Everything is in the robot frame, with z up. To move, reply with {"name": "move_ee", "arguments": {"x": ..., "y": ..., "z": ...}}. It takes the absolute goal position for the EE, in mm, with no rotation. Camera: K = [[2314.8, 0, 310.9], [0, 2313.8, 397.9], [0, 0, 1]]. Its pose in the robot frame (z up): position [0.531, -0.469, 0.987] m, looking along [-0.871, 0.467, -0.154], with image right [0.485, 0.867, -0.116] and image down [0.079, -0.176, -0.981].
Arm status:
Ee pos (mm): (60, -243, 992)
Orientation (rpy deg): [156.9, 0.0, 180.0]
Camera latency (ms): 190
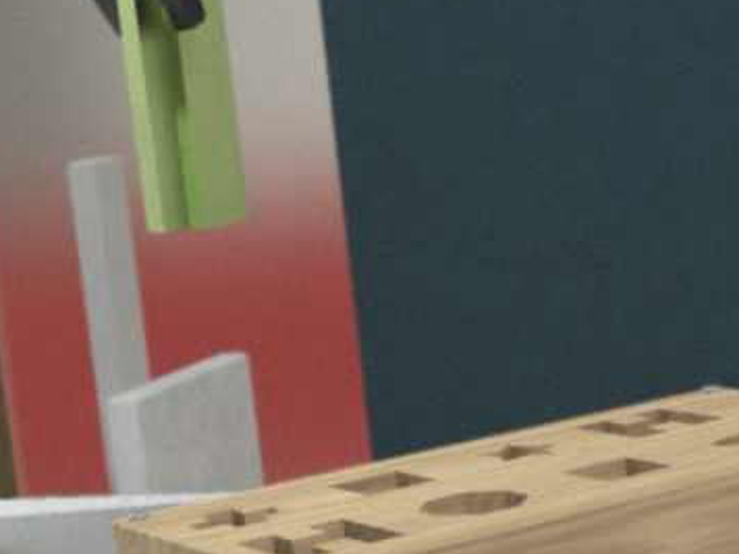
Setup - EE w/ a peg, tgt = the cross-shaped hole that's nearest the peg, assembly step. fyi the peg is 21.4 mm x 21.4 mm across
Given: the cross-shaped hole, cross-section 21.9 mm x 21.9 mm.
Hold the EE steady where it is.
{"name": "move_ee", "arguments": {"x": 60, "y": -243, "z": 992}}
